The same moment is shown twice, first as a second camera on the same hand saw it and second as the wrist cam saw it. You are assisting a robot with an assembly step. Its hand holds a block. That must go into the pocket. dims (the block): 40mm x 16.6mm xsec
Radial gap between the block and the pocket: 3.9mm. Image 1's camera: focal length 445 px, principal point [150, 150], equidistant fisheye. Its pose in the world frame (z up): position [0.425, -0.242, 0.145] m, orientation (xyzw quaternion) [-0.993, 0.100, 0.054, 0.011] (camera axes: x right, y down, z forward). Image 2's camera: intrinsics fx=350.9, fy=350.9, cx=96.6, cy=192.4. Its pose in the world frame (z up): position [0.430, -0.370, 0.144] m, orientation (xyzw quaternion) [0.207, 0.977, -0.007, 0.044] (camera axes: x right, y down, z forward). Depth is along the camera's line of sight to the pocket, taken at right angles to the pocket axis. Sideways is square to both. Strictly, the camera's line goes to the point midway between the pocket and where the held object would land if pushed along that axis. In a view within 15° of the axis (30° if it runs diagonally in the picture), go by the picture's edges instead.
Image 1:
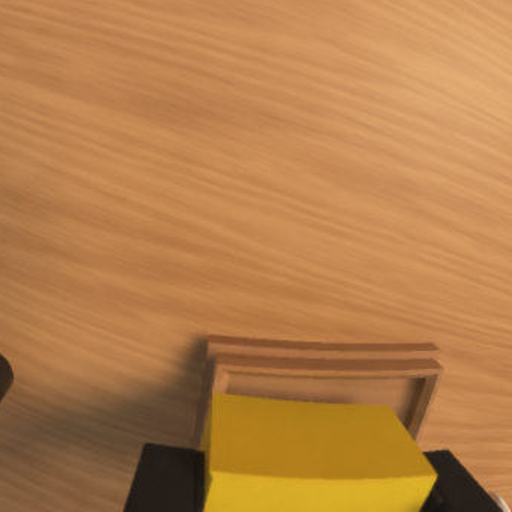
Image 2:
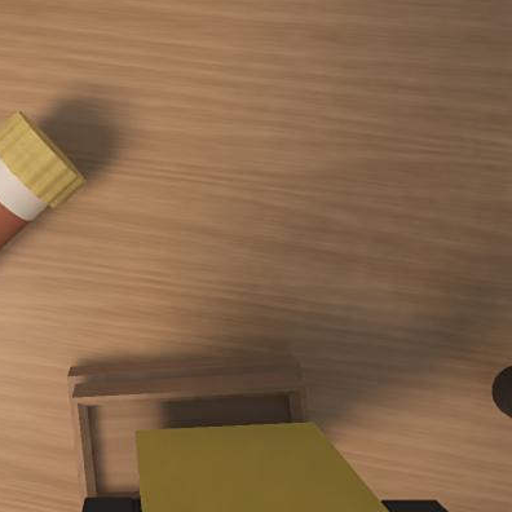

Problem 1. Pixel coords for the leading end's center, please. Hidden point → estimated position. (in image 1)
[294, 431]

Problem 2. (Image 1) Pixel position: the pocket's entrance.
[324, 428]

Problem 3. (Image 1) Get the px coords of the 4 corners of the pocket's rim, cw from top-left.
[229, 378], [429, 380], [399, 463], [211, 464]

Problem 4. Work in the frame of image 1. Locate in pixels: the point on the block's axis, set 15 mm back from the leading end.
[305, 470]

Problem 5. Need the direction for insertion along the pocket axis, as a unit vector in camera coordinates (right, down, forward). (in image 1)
[0.11, 0.01, 0.99]

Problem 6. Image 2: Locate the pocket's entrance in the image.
[192, 456]

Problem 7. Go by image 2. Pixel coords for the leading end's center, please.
[224, 459]

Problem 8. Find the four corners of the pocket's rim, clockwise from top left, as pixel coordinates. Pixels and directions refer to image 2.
[85, 410], [292, 399], [304, 505], [96, 511]

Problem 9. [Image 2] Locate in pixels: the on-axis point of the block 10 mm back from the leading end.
[240, 498]

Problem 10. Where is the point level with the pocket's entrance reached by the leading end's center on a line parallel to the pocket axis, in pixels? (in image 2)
[223, 455]

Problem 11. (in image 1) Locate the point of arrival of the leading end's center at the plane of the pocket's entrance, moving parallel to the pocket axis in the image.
[294, 428]

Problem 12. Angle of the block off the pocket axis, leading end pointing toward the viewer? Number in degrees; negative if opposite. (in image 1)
-3

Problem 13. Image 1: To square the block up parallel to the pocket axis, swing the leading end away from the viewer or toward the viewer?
toward

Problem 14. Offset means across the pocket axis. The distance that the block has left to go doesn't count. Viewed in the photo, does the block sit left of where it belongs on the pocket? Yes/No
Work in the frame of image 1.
Yes

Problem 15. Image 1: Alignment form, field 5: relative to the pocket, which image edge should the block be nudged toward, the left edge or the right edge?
Right edge

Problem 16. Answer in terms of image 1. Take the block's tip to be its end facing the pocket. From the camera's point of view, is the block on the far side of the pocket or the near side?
The near side

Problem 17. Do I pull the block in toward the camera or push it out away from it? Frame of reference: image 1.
Push it out away from the camera, 4 mm.

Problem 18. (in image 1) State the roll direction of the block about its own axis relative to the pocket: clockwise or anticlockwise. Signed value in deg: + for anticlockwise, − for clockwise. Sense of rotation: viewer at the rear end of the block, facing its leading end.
-2

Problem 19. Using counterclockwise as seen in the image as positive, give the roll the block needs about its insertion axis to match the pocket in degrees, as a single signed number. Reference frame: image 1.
2

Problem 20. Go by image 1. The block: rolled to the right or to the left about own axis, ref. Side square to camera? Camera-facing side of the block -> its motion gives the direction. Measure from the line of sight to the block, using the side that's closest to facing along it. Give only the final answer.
right
